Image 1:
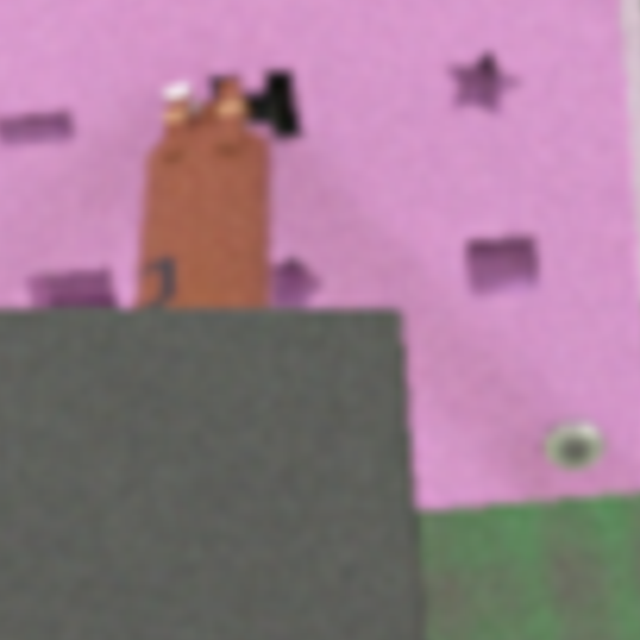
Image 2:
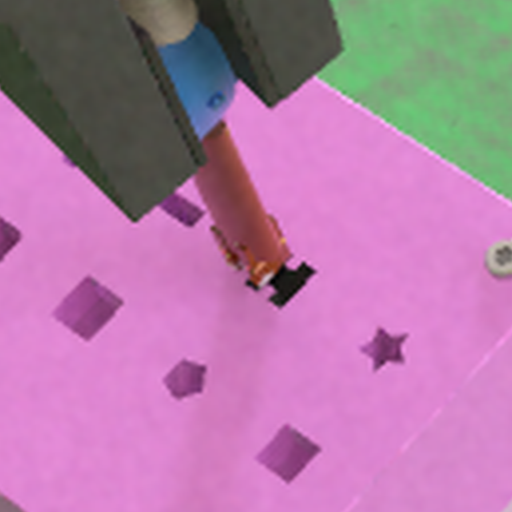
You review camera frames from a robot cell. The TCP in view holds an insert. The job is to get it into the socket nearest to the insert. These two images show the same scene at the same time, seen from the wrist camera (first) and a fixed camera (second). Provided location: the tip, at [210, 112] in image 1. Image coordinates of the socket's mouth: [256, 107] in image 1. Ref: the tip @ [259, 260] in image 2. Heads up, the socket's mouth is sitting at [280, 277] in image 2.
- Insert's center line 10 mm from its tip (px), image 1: [206, 204]
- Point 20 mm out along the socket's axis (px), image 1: [240, 304]
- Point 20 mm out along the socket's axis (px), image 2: [228, 173]
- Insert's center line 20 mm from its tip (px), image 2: [213, 160]
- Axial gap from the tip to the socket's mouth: 0.2 mm
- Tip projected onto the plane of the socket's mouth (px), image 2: [260, 261]
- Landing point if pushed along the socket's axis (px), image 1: [210, 110]
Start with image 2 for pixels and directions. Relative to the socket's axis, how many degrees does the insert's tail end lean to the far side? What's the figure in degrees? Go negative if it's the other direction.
-2
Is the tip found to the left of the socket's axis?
Yes
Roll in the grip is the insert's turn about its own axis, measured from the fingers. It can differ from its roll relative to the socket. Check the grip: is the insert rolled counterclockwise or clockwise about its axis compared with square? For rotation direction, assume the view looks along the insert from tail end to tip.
Counterclockwise
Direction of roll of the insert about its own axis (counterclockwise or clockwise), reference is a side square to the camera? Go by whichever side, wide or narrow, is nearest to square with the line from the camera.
Counterclockwise
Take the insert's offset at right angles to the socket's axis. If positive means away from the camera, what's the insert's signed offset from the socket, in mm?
+2.7 mm
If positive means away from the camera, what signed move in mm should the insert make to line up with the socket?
-2.7 mm
